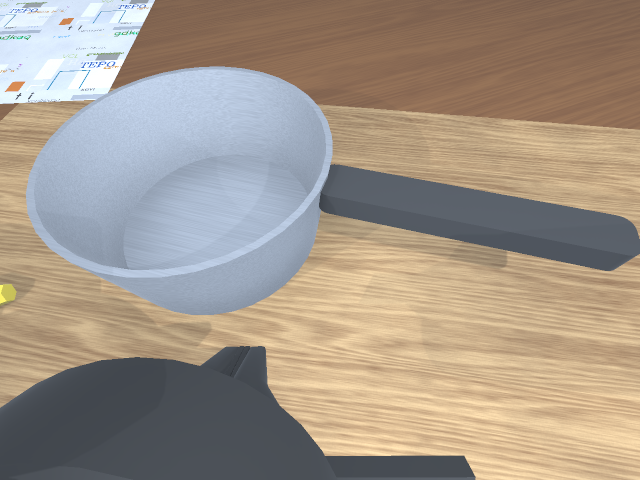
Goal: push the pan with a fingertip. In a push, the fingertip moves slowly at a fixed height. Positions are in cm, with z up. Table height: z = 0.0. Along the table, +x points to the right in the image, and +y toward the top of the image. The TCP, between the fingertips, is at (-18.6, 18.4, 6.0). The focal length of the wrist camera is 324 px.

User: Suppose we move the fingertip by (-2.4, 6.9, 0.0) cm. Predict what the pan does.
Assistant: It slides along with almost no turn.
